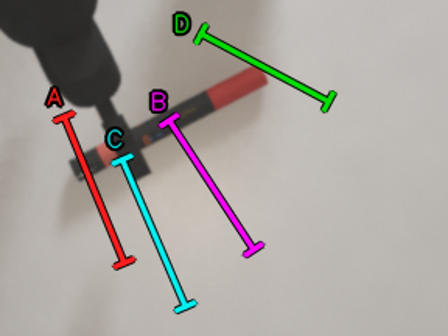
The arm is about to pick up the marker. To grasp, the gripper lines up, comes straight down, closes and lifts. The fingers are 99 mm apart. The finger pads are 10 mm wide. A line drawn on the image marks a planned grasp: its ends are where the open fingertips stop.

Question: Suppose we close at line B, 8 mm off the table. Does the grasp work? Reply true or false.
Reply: false
